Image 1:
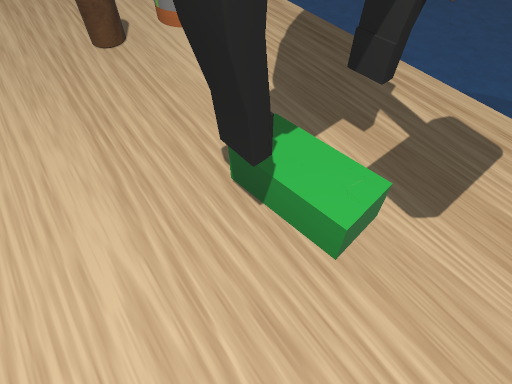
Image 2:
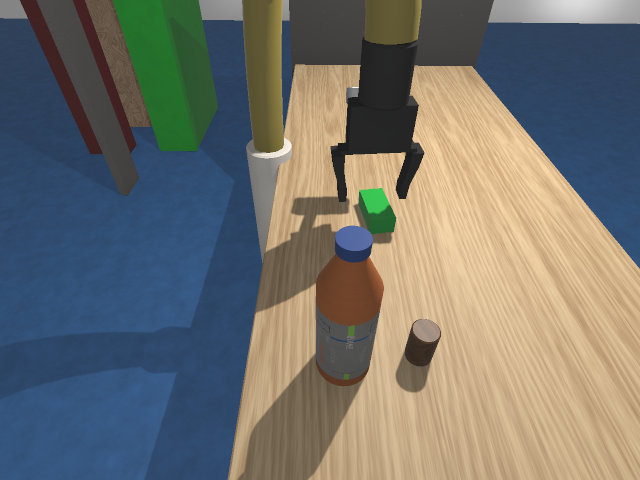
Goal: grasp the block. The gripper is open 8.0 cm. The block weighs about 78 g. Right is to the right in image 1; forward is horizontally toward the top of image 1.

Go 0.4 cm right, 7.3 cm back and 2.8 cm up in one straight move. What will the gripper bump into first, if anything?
Nothing
